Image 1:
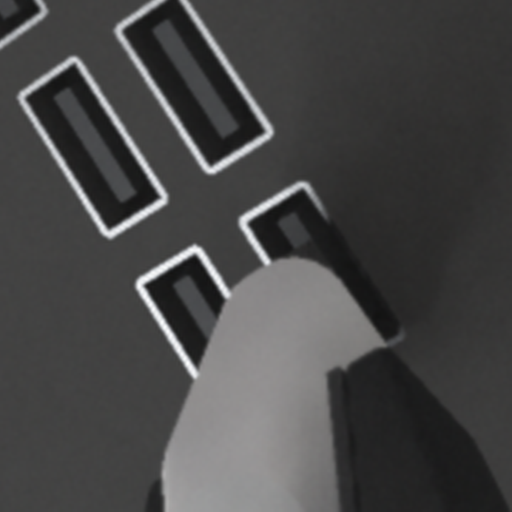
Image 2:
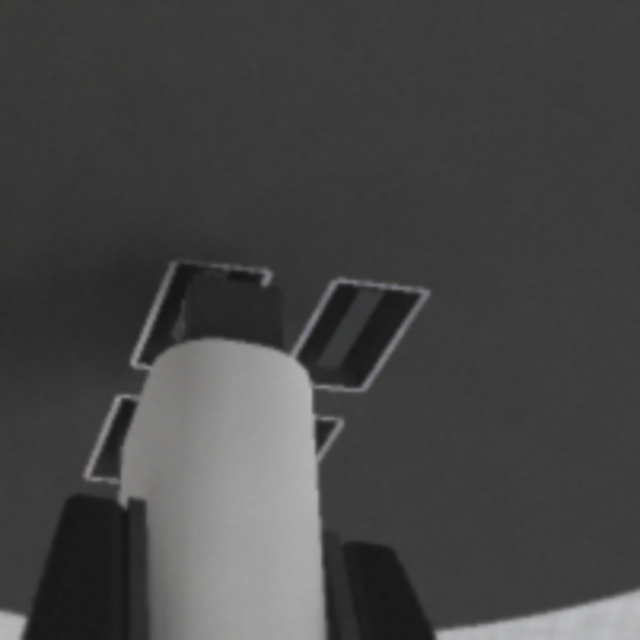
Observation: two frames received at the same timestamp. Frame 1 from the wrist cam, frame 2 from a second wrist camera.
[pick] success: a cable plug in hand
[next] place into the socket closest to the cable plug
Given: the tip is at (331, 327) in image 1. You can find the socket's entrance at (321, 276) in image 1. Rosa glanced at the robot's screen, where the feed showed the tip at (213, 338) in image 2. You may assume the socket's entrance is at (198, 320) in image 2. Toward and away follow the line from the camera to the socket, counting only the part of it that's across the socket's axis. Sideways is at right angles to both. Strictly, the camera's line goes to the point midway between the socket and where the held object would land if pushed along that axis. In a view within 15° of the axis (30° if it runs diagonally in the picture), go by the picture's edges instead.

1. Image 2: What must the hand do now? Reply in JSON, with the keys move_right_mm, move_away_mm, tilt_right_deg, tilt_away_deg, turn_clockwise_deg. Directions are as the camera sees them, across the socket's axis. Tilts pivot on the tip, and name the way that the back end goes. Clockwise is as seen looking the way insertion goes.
{"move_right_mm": -1.4, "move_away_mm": 3.7, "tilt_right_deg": 3, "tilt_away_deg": 5, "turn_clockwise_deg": 1}

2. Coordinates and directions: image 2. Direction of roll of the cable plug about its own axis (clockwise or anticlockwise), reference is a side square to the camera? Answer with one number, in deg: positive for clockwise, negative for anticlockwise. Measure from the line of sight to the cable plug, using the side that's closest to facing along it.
13
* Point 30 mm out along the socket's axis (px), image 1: (244, 429)
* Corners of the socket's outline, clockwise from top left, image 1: (244, 222), (303, 186), (400, 333), (338, 367)
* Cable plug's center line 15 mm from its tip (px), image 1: (315, 408)
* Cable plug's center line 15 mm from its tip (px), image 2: (212, 498)
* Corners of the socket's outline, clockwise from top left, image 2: (178, 262), (265, 273), (216, 372), (135, 363)
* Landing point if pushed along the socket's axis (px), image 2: (211, 298)
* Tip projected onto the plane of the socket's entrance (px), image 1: (339, 309)

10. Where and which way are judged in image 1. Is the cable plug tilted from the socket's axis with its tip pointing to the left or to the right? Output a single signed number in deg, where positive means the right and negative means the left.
-6

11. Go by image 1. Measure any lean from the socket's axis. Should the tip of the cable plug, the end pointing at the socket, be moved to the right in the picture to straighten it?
Yes
